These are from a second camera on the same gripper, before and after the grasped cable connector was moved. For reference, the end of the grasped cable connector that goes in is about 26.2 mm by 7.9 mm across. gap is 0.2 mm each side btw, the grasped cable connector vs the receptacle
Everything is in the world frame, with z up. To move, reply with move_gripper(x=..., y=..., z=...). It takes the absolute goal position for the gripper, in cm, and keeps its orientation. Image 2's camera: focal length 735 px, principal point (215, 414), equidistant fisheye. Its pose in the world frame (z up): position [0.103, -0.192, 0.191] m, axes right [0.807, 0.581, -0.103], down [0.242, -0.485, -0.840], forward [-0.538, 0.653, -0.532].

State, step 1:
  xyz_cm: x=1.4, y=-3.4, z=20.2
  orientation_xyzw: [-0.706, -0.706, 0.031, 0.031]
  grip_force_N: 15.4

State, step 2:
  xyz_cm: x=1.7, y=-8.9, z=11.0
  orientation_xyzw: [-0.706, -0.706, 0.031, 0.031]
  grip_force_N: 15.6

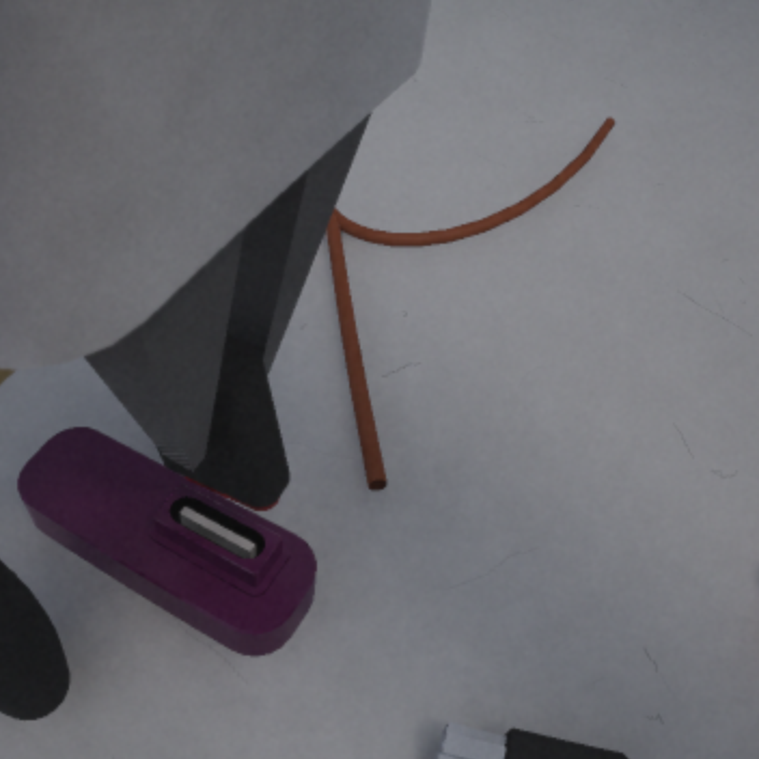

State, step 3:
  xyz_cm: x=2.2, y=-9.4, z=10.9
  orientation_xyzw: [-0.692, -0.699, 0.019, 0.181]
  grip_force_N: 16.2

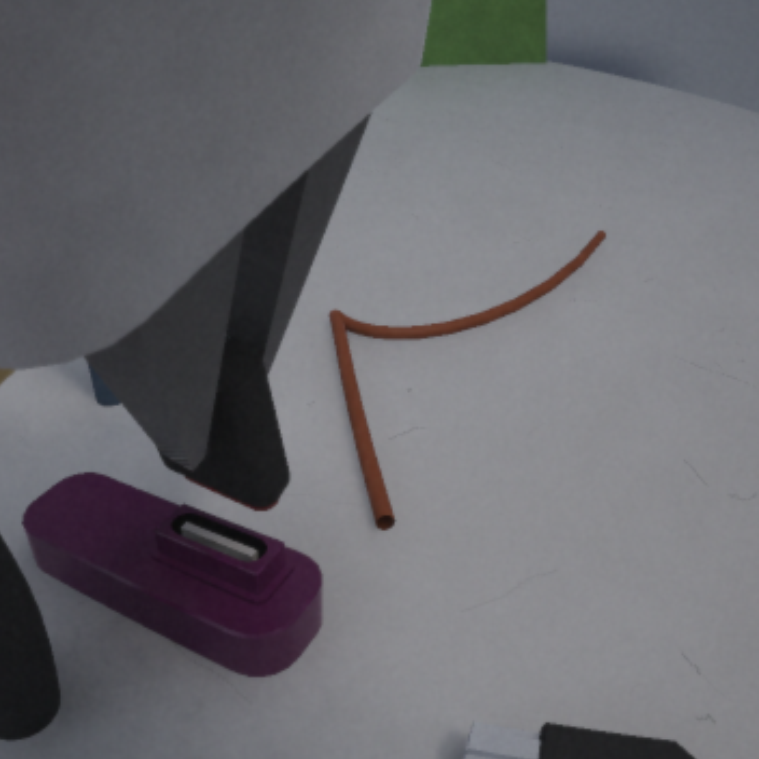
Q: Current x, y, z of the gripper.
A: x=2.2, y=-9.4, z=10.9

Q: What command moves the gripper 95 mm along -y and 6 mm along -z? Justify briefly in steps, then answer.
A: Now at x=2.2, y=-9.4, z=10.9
Move by x=0.0, y=-9.5, z=-0.6
x: 2.2 + 0.0 = 2.2
y: -9.4 - 9.5 = -18.9
z: 10.9 - 0.6 = 10.3
Answer: move_gripper(x=2.2, y=-18.9, z=10.3)

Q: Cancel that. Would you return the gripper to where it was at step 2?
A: move_gripper(x=1.7, y=-8.9, z=11.0)
